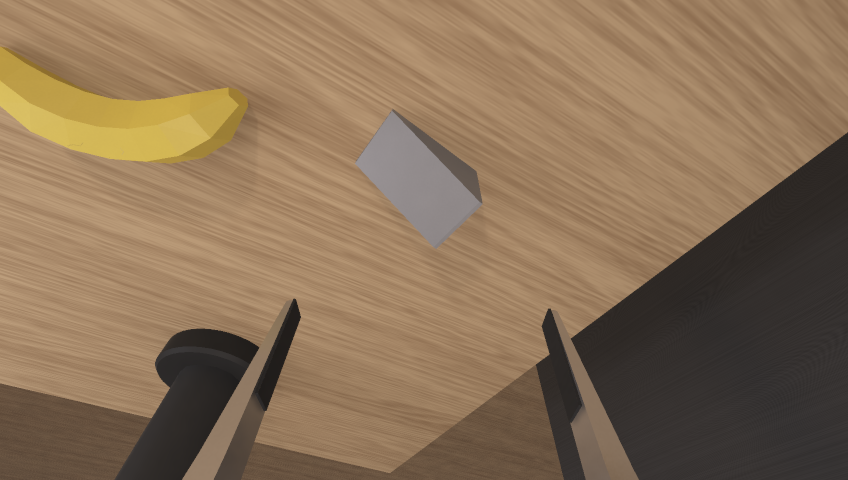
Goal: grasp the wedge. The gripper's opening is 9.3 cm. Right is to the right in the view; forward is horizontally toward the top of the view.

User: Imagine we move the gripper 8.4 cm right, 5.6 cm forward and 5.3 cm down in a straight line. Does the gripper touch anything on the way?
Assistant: No
